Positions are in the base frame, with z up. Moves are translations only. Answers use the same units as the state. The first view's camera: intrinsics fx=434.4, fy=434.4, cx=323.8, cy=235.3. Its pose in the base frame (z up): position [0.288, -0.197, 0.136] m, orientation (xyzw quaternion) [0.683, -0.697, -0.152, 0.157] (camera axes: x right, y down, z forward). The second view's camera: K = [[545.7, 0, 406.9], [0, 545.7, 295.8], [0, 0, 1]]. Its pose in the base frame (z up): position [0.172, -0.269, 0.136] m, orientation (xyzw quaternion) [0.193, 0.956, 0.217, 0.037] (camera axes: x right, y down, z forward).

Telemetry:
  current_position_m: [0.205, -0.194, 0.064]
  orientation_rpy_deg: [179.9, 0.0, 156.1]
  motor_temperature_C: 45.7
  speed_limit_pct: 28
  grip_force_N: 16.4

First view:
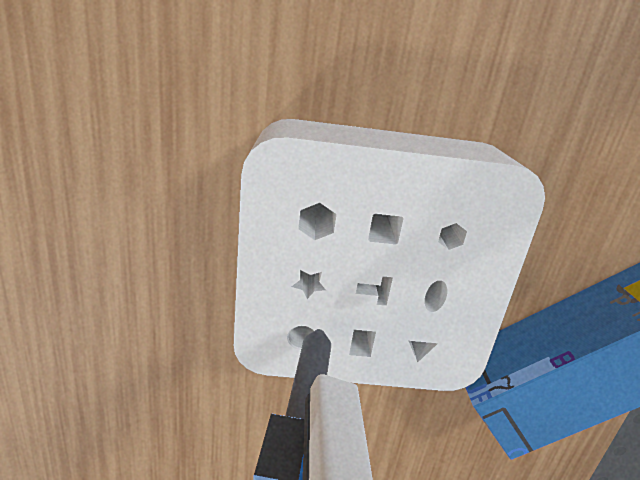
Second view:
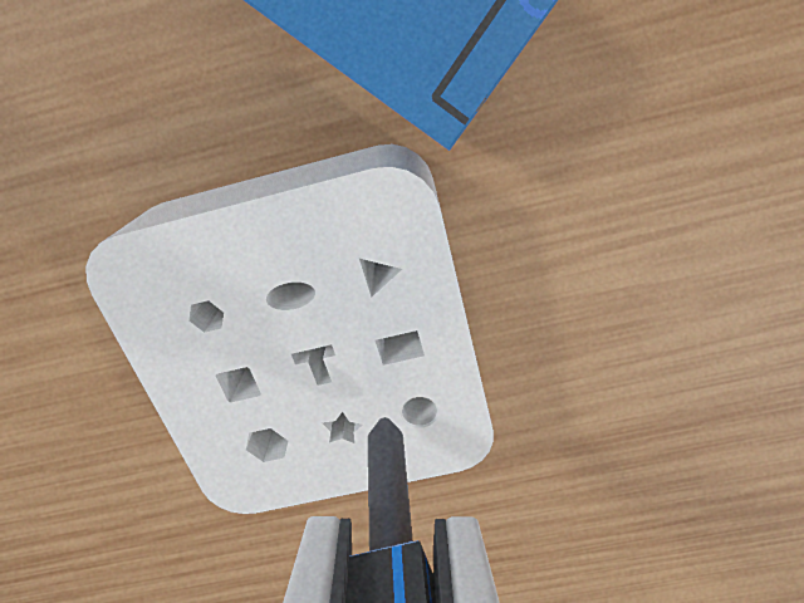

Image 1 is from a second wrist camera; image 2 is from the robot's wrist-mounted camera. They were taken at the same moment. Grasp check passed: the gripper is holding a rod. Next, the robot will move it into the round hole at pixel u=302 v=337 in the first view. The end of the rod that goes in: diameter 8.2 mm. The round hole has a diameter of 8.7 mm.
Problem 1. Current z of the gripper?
0.064 m

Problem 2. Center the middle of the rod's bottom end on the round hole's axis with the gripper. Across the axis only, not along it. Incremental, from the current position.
[-0.007, 0.006, 0.000]
